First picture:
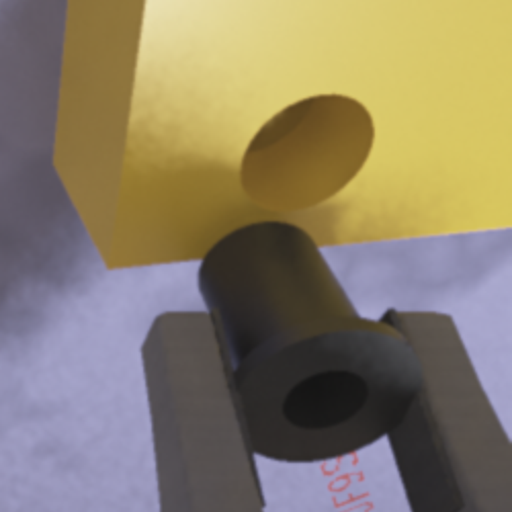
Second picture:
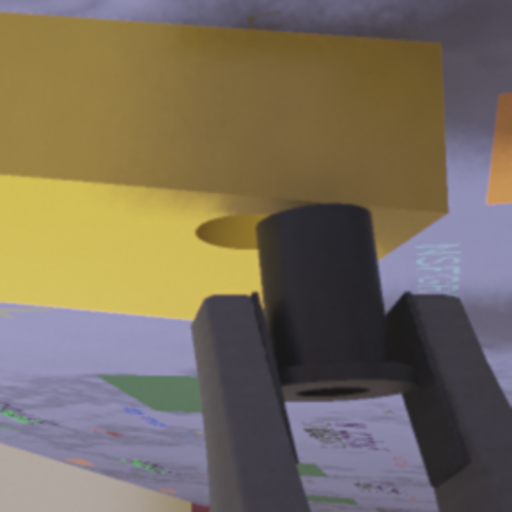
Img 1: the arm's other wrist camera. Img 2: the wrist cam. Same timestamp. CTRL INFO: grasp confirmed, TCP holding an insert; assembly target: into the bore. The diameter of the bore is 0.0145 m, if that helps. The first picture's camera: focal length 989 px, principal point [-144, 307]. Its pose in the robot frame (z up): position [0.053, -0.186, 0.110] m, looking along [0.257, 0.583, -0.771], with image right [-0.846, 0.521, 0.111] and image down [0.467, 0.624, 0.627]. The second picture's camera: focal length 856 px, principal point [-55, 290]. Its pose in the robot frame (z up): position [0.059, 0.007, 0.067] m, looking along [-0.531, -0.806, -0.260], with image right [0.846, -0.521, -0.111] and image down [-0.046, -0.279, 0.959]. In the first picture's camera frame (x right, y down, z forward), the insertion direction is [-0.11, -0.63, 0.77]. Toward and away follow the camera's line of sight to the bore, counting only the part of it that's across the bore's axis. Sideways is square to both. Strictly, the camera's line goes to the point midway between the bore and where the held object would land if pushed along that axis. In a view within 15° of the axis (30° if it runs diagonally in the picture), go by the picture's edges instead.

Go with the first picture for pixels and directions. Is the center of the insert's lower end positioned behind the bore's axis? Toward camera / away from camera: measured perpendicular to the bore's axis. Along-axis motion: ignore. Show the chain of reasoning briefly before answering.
The first picture: tip at [256, 269], bore at [306, 155]
The second picture: tip at [312, 222], bore at [249, 233]
Let g be the gap along the axis, d the offset away from the first picture's camera, and s the offset to the right in the first picture
s ≈ -11.3 mm
In the first picture it looks 6.6 mm out along the axis: 0.68 g + 0.73 d + 0.05 s = 6.6
In the second picture it looks -1.3 mm out along the axis: 0.94 g - 0.31 d + 0.14 s = -1.3
Solving: g = 2.7 mm, d = 7.3 mm
Answer: yes
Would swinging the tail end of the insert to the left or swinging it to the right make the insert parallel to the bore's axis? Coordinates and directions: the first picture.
right
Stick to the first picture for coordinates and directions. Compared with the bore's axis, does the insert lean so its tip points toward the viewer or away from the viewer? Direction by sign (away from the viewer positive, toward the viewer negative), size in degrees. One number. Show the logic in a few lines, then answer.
If it were straight, the insert would be seen about 46° from end-on
It's seen about 42° from end-on
Its tail end leans 46 - 42 = 4° toward the viewer, so its tip points away from the viewer
Answer: 4
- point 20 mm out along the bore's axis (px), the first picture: [407, 266]
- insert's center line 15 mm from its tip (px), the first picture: [303, 358]
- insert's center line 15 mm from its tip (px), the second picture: [326, 341]
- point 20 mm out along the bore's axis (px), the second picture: [246, 374]
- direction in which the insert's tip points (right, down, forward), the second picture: [0.00, -0.97, 0.26]
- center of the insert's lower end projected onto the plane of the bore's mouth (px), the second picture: [312, 201]
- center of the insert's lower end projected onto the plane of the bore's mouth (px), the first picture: [246, 255]
